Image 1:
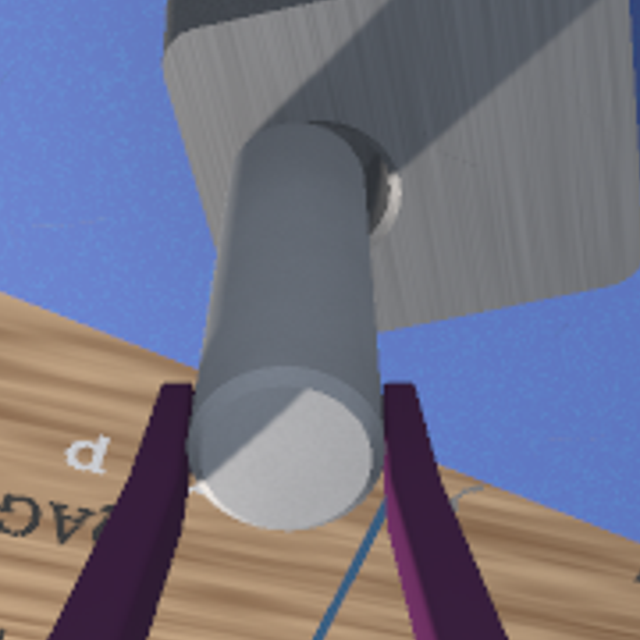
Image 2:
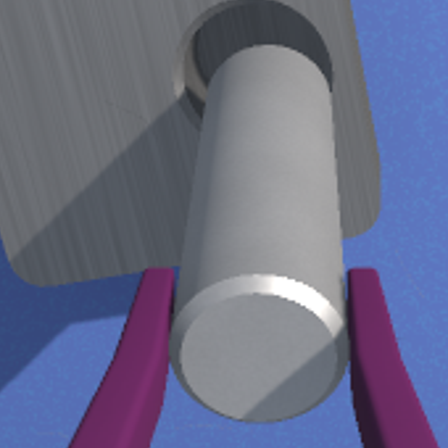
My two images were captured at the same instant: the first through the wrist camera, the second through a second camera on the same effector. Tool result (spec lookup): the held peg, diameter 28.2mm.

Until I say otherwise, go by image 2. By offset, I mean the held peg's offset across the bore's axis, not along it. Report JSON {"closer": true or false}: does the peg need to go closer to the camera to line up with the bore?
{"closer": true}
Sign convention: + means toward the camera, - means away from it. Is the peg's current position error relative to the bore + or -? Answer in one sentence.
The error is -.
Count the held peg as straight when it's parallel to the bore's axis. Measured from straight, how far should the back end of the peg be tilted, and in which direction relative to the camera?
6°, toward the camera
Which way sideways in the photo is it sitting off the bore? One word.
right
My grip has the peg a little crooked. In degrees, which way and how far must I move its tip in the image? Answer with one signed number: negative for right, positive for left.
-6°
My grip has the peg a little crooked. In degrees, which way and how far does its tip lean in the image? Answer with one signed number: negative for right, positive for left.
6°
